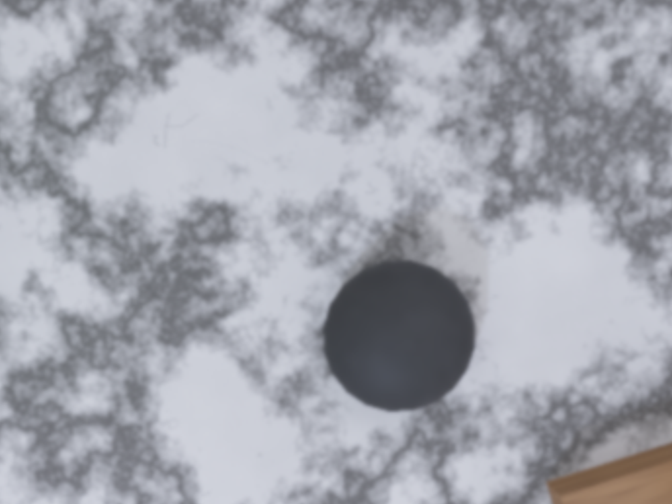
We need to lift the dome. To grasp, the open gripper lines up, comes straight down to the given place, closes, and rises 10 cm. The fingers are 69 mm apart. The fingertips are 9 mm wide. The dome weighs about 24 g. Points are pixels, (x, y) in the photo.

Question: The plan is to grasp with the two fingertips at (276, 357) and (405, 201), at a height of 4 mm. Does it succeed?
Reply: No
